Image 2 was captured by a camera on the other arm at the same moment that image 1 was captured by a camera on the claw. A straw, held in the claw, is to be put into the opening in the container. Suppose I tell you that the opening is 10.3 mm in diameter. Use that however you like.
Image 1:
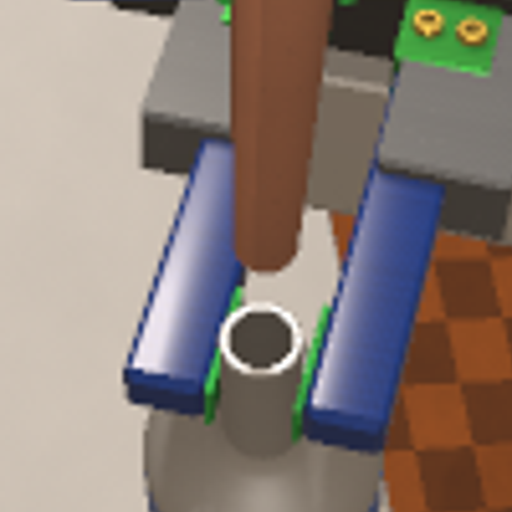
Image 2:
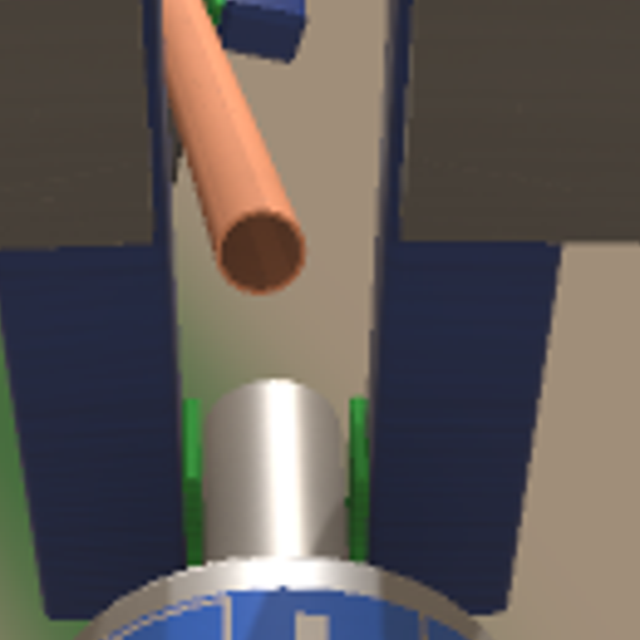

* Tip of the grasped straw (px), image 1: (265, 241)
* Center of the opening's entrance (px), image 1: (260, 339)
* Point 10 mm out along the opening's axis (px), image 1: (260, 308)
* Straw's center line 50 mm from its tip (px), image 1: (271, 159)
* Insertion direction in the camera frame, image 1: [0.00, 0.36, 0.93]
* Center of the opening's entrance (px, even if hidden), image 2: (272, 430)
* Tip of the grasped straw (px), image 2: (261, 252)
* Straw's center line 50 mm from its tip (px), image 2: (219, 136)
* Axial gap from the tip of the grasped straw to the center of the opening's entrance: 28 mm
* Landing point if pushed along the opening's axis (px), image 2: (265, 417)
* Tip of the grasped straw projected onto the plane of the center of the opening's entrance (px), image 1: (267, 330)
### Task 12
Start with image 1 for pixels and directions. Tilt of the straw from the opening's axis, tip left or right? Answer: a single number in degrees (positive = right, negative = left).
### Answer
-1
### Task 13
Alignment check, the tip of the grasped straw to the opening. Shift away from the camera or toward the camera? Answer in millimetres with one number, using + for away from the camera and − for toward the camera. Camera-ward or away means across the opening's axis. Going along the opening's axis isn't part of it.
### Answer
-2
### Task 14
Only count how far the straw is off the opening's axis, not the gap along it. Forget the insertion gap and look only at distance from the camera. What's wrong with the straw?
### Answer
Too far from the camera.
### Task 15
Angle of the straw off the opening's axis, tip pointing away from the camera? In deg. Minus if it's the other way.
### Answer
18
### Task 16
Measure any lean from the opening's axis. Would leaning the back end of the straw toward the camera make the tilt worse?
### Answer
Yes
